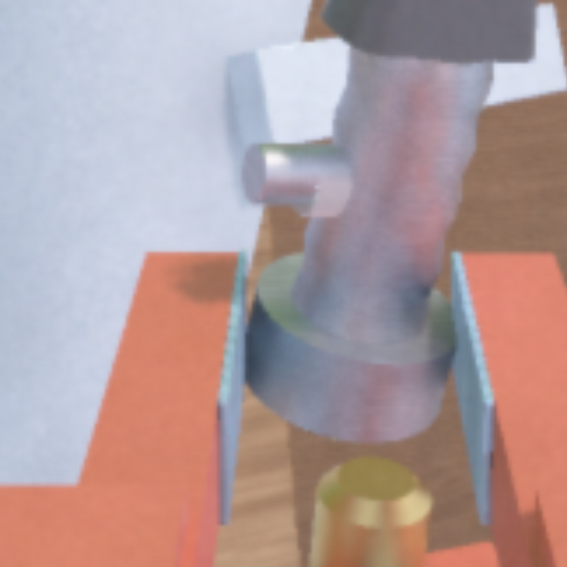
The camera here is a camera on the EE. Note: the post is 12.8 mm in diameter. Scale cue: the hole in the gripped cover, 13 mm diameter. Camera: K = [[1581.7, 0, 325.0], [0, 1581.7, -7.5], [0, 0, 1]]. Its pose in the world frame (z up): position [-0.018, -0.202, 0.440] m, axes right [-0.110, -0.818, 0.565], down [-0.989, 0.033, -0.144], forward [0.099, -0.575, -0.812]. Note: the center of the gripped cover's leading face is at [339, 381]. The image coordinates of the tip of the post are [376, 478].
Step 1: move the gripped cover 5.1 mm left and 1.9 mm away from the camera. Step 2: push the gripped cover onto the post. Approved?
Not yet. That move goes the wrong way. Swing the gripped cover's back end 7° left and 3° away from the camera, pivoting on its leading end. Move the gripped cover 5.1 mm right and 1.9 mm away from the camera. Then slide it straight on.
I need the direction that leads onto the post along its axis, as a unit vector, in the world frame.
[-0.92, -0.04, -0.40]
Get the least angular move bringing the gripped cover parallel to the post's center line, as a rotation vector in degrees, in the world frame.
[-2, 7, 3]
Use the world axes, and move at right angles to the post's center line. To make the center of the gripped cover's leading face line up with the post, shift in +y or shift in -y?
-y
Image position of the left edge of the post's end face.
[337, 473]
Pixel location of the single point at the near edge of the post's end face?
[374, 500]
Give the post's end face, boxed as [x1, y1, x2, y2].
[337, 457, 415, 500]
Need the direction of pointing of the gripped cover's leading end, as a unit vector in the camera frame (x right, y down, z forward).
[-0.21, 0.92, 0.31]
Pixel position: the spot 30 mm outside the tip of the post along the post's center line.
[405, 227]
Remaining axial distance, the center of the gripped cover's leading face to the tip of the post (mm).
12.3 mm
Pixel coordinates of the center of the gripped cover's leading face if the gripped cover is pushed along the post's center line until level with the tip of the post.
[329, 482]
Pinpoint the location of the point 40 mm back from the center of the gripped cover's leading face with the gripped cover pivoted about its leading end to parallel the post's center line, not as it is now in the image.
[377, 26]
